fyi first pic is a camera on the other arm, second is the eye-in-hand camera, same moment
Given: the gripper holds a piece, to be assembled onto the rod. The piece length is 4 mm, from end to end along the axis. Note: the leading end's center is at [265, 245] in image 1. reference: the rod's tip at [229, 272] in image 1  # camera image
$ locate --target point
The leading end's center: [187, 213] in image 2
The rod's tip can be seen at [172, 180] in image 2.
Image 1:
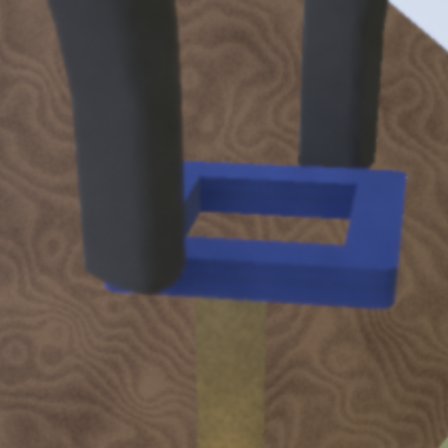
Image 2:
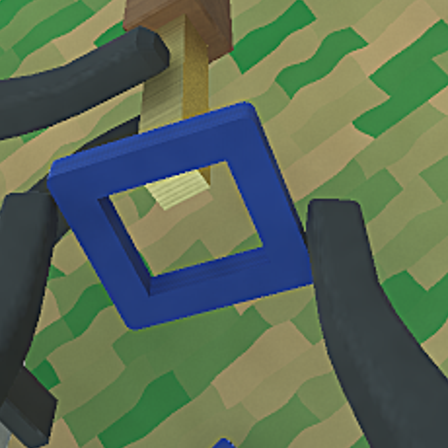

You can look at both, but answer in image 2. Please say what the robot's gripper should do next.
Twist the piece 11° counterclockwise, as seen from its back end. Then guide it straight on.

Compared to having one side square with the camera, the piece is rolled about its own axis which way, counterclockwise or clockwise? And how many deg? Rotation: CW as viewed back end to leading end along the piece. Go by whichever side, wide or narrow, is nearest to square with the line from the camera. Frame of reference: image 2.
counterclockwise, 24°

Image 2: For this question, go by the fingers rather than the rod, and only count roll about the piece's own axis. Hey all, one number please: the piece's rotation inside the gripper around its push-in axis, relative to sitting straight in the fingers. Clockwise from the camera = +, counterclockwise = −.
-22°
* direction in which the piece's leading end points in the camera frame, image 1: [0.01, 0.85, 0.53]
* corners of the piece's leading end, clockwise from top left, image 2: [48, 160], [251, 97], [317, 262], [132, 311]
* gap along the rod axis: 3.3 mm
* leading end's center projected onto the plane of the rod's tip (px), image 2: [187, 199]
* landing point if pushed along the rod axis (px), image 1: [265, 272]
